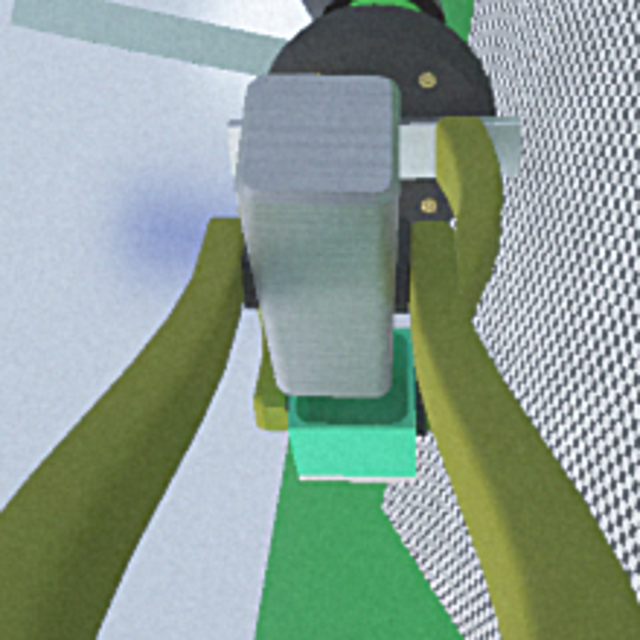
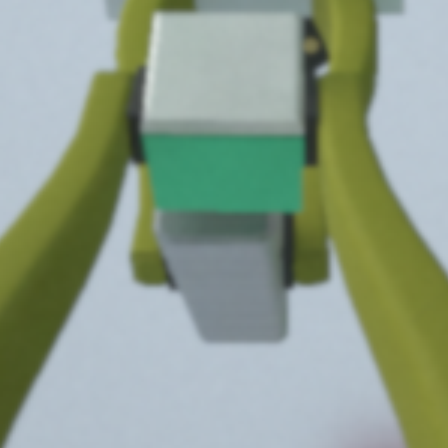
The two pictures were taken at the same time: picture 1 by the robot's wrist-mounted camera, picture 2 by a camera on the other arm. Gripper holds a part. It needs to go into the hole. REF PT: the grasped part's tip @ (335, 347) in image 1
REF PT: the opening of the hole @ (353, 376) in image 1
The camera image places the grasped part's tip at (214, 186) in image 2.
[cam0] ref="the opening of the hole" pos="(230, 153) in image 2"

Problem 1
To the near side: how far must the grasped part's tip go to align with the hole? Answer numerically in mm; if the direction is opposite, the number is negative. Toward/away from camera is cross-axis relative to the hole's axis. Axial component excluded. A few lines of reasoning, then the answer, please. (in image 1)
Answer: Tip at (335, 347), hole at (353, 376)
Gap along the axis ≈ 7.7 mm
Pushed straight in, it lands at (338, 368)
Its miss has a component of 9.9 px to the far side
Scale that way ≈ 4.22 px/mm
Offset = 9.9 / 4.22 = 2.3 mm
Answer: 2.3
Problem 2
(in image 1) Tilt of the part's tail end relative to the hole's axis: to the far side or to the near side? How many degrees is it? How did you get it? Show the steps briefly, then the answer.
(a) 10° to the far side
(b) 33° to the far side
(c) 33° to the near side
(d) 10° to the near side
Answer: If it were straight, the part would be seen about 34° from end-on
It's seen about 24° from end-on
Its tail end leans 34 - 24 = 10° to the near side, so its tip points to the far side
Answer: d
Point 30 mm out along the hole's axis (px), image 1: (343, 286)
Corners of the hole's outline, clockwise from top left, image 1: (301, 331), (408, 331), (408, 424), (294, 423)
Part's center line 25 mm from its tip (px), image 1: (330, 288)
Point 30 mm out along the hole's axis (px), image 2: (236, 240)
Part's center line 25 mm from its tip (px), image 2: (227, 236)
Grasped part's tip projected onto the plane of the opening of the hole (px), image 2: (212, 162)
